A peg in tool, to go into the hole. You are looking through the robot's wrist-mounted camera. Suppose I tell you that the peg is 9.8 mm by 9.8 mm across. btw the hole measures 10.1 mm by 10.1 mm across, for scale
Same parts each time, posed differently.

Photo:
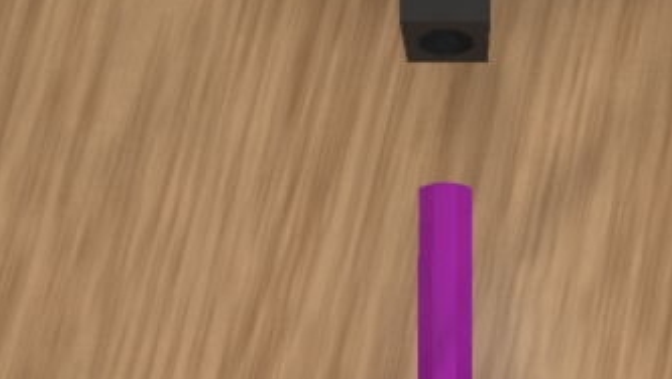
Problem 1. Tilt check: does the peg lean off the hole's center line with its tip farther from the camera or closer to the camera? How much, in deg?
0°
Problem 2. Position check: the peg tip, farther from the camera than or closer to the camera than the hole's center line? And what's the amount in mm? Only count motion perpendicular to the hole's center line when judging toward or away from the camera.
0.0 mm
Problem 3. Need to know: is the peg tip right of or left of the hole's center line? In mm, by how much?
0.0 mm
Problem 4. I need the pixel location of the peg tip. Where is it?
(445, 189)
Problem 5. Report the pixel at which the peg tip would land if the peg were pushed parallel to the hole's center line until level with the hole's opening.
(446, 42)

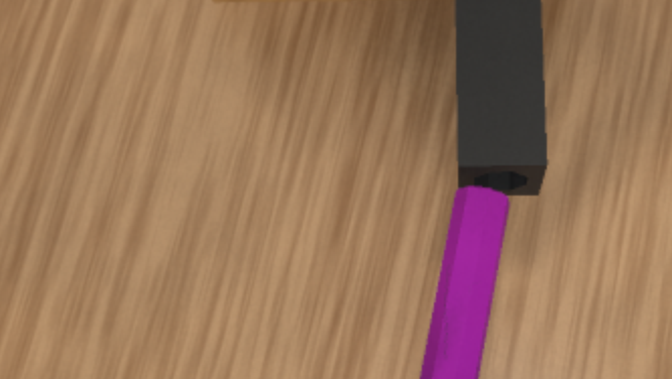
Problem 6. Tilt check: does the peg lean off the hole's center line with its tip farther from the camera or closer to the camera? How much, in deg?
Closer, 1°
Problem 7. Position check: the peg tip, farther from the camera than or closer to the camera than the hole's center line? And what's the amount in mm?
Closer, 2.5 mm
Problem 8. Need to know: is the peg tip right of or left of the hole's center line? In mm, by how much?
Left, 3.3 mm
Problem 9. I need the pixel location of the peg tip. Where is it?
(483, 194)
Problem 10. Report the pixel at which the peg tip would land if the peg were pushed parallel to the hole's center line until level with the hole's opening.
(483, 177)

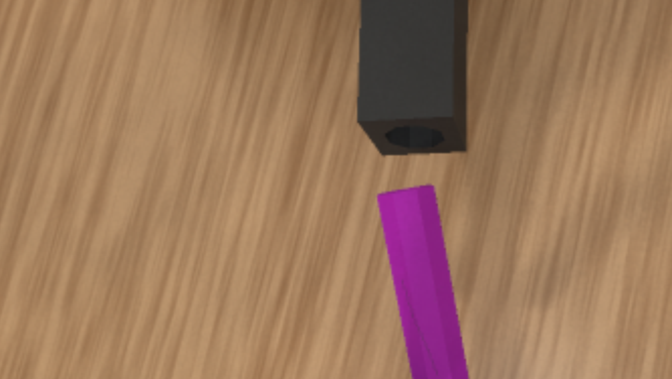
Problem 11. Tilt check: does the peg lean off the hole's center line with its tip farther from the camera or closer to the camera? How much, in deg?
Closer, 17°
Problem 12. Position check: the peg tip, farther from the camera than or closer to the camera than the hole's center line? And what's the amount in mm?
Closer, 2.3 mm
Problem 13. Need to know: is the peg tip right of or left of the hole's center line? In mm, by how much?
Left, 1.5 mm
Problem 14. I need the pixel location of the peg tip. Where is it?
(405, 188)
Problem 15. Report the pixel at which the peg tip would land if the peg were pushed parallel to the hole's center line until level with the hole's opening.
(406, 132)

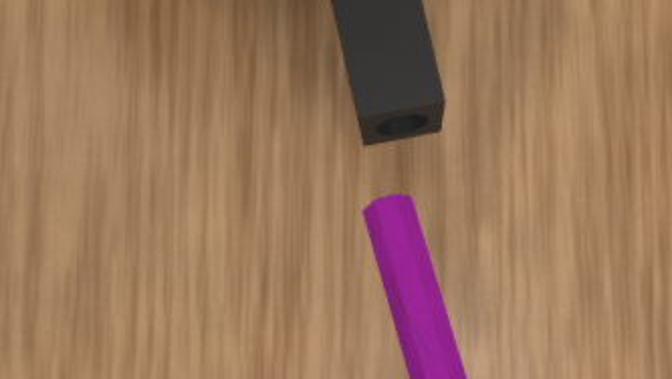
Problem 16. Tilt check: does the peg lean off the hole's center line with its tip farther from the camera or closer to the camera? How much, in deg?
Farther, 10°
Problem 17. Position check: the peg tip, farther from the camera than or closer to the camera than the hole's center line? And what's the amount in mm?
Farther, 0.6 mm
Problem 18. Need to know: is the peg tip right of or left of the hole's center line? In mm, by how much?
Left, 6.2 mm
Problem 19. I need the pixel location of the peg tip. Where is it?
(388, 206)
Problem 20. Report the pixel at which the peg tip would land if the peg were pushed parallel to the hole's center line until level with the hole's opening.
(371, 132)

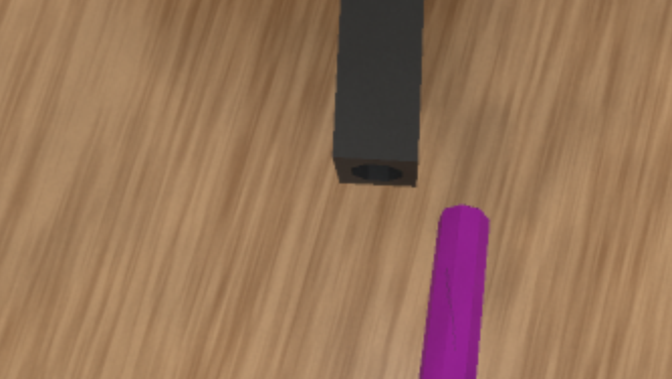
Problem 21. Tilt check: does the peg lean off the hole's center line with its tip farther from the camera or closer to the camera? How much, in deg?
Farther, 21°
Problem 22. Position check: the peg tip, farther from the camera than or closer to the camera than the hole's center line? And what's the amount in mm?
Farther, 3.1 mm
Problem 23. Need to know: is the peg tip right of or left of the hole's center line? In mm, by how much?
Right, 18.0 mm
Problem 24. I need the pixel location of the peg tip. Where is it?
(464, 218)
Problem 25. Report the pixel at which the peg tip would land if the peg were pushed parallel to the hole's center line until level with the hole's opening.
(465, 182)

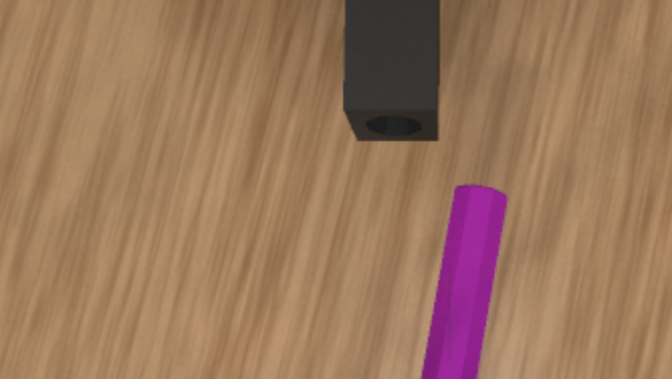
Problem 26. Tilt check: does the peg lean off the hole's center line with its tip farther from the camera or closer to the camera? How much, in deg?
Closer, 1°
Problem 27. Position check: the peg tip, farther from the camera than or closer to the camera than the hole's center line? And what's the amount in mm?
Closer, 0.9 mm
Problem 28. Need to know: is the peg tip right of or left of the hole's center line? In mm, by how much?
Right, 16.3 mm
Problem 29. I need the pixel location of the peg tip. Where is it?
(481, 192)
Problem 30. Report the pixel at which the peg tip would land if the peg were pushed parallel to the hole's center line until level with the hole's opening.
(481, 126)
